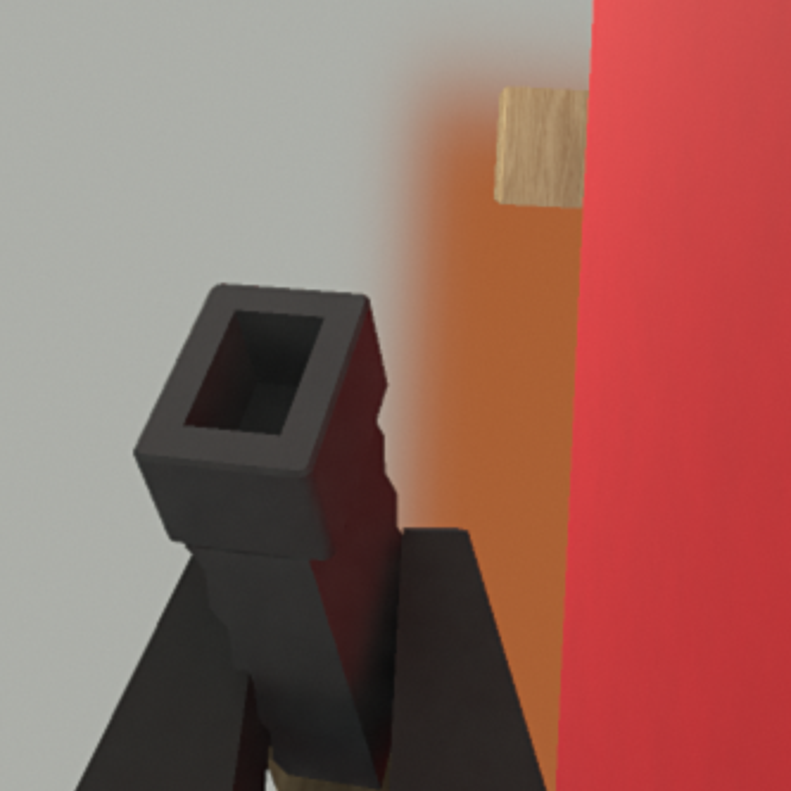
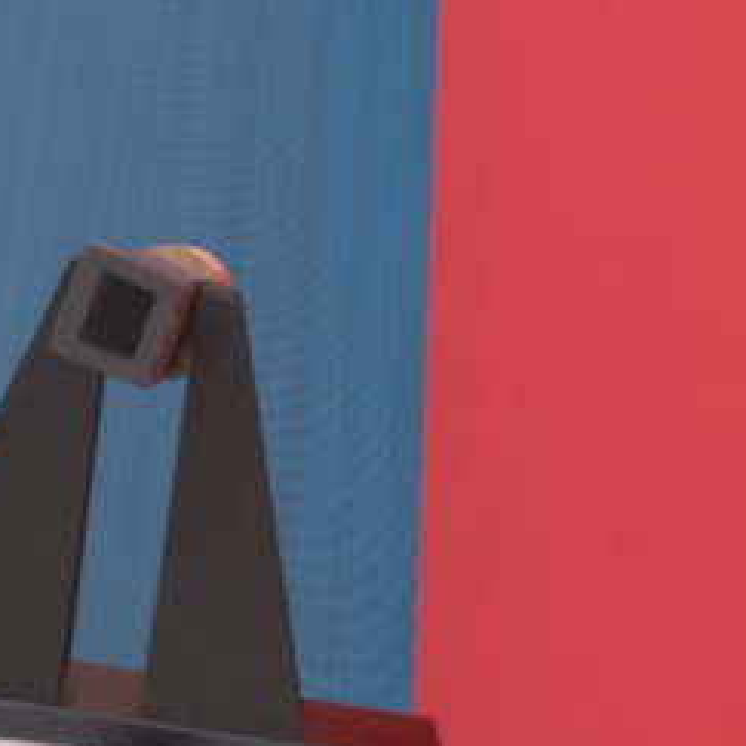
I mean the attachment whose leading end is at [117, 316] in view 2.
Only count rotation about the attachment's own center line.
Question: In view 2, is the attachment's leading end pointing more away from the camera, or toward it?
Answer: Toward
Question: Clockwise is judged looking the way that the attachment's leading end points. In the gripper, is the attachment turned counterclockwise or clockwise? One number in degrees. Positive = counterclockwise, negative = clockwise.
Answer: 11
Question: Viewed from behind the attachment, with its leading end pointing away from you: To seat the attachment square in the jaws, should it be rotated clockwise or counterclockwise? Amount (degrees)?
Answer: 11° clockwise
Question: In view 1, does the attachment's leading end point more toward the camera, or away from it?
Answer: Toward
